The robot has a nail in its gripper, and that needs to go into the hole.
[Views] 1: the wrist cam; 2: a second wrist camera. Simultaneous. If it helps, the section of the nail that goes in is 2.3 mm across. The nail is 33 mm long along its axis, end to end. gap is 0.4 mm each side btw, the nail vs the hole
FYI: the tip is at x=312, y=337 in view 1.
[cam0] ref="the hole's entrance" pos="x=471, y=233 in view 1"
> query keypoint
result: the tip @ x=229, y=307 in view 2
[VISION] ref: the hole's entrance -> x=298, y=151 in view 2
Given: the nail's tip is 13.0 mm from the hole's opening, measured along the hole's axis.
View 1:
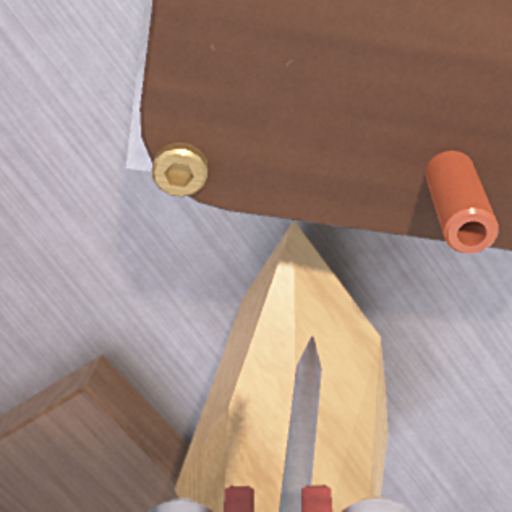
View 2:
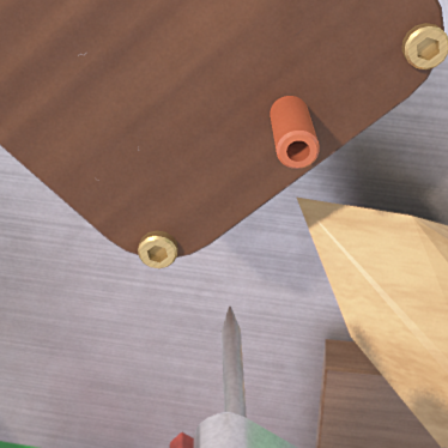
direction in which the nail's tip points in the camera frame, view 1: [0.12, -0.53, 0.84]
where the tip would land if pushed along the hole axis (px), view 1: x=306, y=250
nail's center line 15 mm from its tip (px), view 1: x=295, y=492
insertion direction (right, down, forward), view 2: [0.00, -0.41, 0.91]
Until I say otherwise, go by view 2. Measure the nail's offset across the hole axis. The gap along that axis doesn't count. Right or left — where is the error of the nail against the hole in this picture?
Left
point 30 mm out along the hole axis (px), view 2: x=335, y=306
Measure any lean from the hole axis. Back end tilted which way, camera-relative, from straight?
Away from the camera.
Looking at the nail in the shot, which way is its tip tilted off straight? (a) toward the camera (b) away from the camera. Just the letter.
a
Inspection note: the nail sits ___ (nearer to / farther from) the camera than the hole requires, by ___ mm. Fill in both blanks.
Farther from, 13.3 mm
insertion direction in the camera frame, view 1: [0.00, -0.41, 0.91]
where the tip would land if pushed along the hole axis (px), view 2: x=228, y=244
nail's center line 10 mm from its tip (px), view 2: x=233, y=381
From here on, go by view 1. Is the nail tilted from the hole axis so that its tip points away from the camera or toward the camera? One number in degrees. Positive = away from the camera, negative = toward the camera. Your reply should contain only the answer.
-6
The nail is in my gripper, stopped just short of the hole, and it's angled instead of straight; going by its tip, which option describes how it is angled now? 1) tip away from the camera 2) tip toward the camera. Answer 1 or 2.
2
